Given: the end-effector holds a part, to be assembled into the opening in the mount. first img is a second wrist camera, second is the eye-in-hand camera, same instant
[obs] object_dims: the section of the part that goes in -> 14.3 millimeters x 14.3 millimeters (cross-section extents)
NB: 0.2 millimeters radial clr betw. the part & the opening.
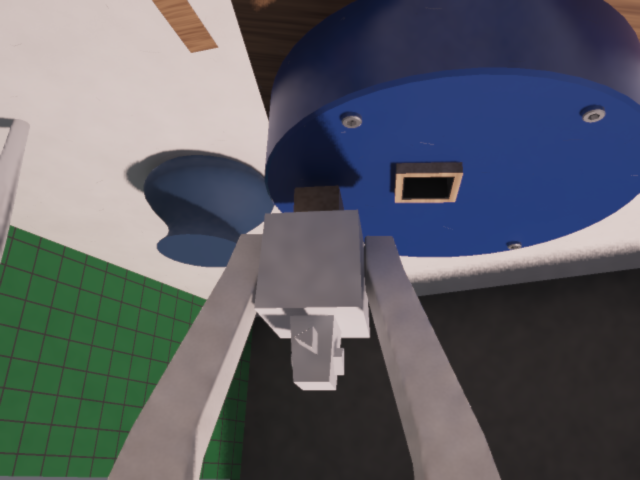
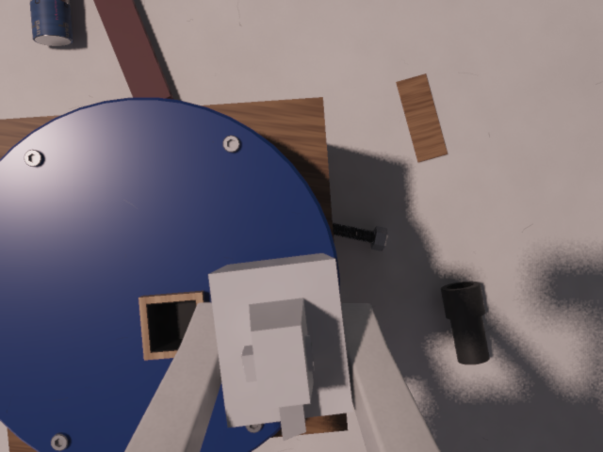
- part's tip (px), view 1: (319, 196)
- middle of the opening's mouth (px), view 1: (427, 188)
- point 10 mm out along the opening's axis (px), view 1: (428, 217)
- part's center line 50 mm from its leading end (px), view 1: (316, 348)
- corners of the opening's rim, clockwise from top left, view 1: (404, 177), (453, 177), (448, 198), (402, 199)
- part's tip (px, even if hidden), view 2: (282, 307)
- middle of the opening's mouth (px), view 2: (173, 326)
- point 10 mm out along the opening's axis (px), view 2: (166, 334)
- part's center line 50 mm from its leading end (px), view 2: (281, 352)
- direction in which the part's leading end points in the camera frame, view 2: [-0.02, -0.03, 1.00]
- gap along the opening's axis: 0.7 mm
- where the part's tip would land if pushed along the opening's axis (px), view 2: (282, 307)
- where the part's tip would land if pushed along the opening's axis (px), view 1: (319, 194)

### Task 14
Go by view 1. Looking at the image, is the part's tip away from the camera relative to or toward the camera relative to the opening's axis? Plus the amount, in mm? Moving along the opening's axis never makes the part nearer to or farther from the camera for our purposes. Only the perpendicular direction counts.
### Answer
away, 3.5 mm

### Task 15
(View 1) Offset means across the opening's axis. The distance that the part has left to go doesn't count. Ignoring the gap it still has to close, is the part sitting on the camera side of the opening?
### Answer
No

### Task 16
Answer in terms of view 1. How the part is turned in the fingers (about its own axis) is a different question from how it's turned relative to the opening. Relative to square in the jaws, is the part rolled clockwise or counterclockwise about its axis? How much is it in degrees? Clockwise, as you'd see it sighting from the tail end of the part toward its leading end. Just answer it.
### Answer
counterclockwise, 7°

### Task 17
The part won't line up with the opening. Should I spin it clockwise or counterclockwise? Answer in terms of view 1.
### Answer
Spin it 2° clockwise.

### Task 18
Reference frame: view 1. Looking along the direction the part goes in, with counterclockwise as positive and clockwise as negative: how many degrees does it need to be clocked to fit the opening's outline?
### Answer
-2°

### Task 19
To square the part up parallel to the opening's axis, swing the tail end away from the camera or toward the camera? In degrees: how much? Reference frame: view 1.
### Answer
0°

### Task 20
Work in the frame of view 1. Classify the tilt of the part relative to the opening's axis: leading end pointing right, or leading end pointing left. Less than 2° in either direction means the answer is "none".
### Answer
none

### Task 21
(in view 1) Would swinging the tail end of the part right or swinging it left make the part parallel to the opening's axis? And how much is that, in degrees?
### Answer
left, 1°

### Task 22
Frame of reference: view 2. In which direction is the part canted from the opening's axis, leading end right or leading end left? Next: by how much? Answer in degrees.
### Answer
right, 1°

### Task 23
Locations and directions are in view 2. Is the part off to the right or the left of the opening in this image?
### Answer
The right

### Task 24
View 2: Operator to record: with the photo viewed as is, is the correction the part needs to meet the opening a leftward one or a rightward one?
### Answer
Leftward
